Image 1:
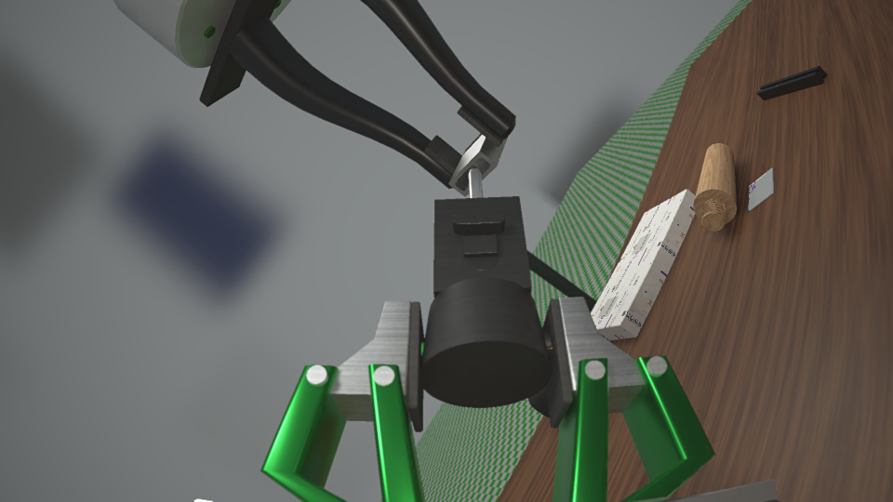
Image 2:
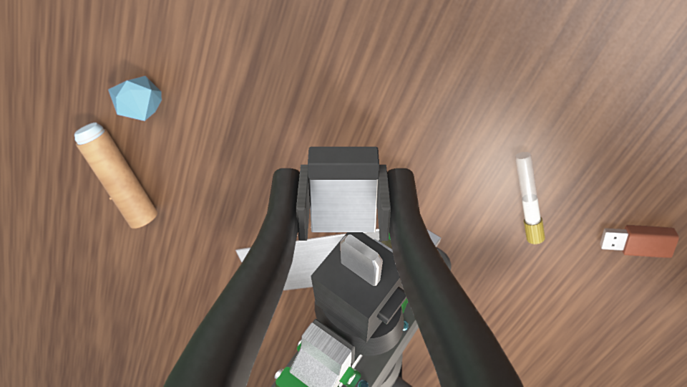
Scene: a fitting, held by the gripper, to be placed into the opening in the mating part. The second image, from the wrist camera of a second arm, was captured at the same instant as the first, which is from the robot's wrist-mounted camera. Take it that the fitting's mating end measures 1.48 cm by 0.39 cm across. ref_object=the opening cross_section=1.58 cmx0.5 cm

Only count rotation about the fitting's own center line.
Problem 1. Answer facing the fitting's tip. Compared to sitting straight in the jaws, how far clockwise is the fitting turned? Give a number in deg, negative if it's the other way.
+2
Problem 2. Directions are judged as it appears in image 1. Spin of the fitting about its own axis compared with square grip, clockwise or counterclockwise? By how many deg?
counterclockwise, 2°
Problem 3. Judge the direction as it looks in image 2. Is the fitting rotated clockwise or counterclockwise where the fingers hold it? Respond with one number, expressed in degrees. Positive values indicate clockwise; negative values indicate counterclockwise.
+2
